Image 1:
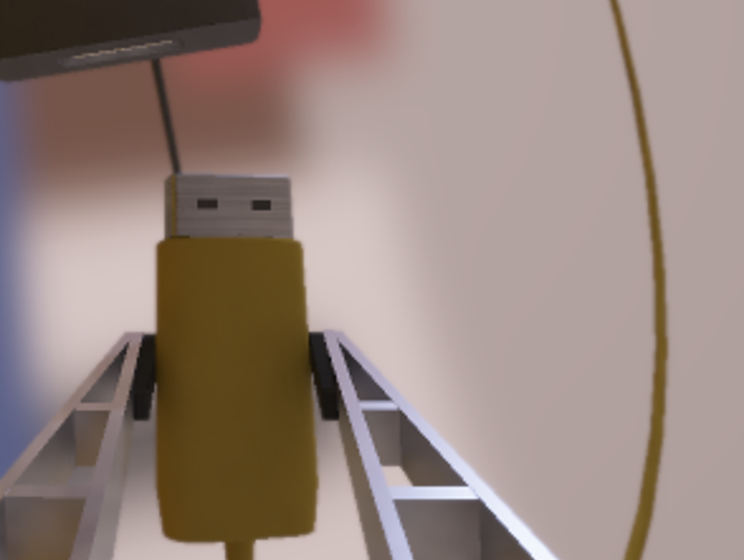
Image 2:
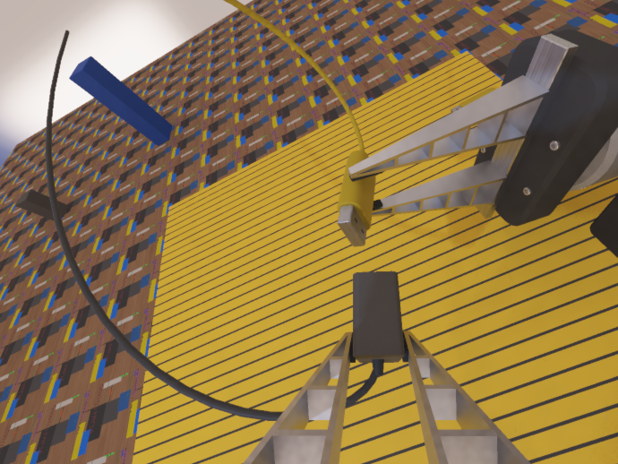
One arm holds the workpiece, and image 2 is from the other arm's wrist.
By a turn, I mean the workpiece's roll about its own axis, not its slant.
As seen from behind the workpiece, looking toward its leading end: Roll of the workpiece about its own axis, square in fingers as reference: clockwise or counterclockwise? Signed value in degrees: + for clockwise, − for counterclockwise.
17
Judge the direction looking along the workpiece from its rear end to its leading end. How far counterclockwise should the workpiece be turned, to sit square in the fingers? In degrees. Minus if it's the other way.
17
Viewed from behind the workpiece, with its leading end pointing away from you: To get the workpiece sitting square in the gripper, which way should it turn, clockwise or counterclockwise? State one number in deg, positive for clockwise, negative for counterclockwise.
-17
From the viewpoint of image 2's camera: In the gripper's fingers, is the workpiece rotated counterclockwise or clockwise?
counterclockwise
